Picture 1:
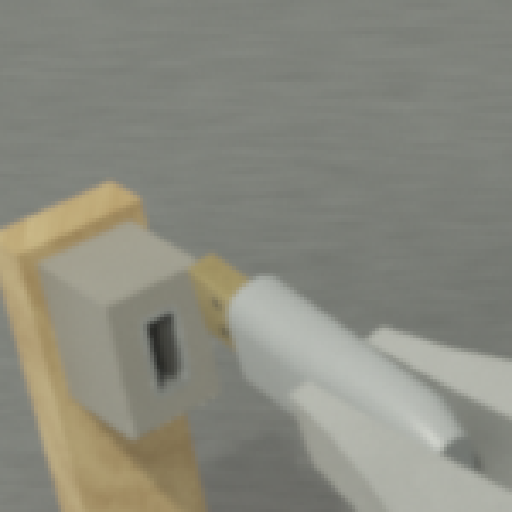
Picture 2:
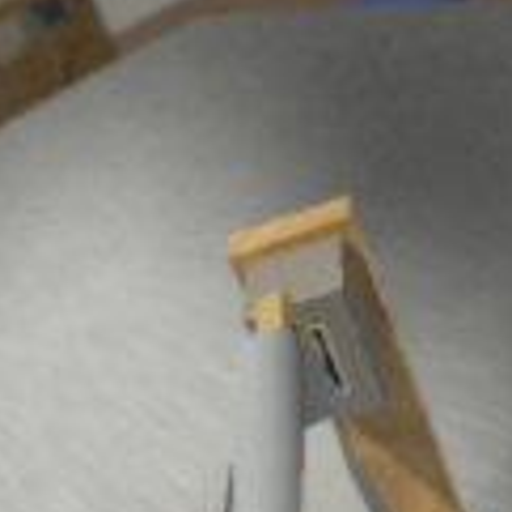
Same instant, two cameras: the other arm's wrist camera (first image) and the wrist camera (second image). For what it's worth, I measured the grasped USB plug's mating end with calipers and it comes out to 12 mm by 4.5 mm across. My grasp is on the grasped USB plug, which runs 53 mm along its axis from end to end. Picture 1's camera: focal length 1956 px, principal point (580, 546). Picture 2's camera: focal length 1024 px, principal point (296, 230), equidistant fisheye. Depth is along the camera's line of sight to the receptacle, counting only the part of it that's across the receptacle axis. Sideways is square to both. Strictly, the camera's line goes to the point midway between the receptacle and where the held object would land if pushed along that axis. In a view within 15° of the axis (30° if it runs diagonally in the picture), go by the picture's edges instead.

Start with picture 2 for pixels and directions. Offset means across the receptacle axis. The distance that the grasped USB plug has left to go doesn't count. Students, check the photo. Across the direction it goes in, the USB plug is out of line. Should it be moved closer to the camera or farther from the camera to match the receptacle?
Farther

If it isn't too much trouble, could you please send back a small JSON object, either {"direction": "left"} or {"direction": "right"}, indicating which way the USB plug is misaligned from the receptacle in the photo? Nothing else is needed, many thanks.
{"direction": "left"}

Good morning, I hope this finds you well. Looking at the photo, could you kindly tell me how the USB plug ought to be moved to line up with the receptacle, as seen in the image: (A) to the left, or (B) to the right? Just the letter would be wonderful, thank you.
B

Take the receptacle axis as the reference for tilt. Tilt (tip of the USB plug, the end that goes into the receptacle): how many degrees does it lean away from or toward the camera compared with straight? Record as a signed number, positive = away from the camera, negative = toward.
-6°

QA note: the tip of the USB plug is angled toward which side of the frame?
Left

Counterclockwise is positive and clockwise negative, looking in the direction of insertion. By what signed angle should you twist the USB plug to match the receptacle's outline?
-9°

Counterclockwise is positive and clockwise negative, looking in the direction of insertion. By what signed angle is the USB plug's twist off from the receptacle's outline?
+9°
